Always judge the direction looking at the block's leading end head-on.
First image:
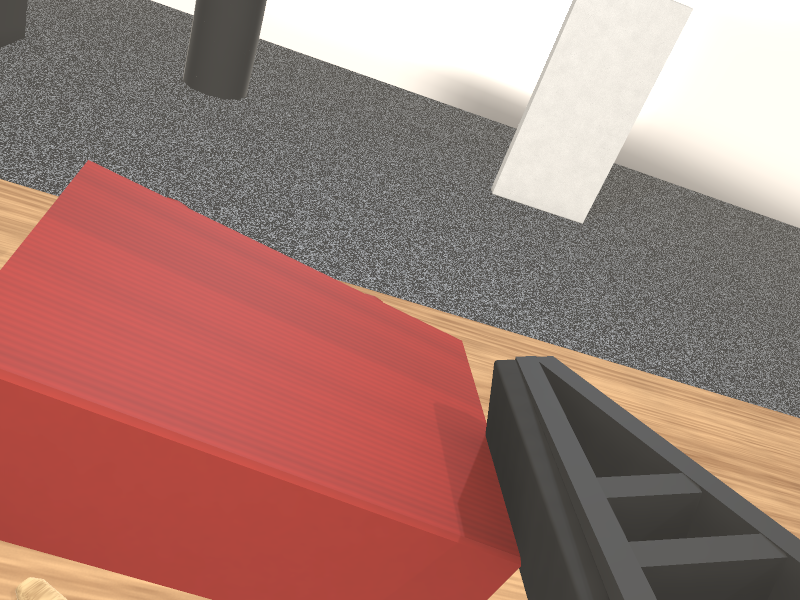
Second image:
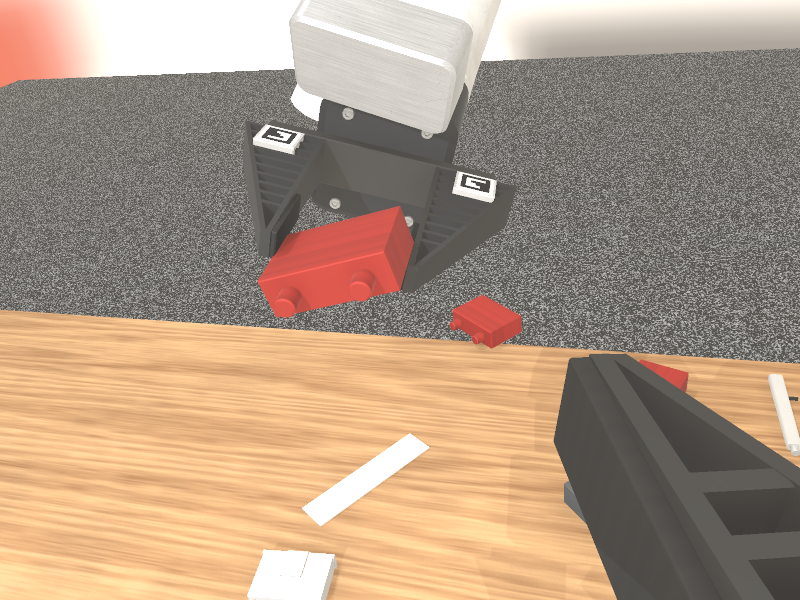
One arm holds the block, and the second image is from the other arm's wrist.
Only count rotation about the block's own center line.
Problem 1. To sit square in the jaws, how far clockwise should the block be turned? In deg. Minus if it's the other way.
30.5
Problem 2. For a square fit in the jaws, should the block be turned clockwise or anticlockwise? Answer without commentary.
clockwise
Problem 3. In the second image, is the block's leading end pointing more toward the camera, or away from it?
toward
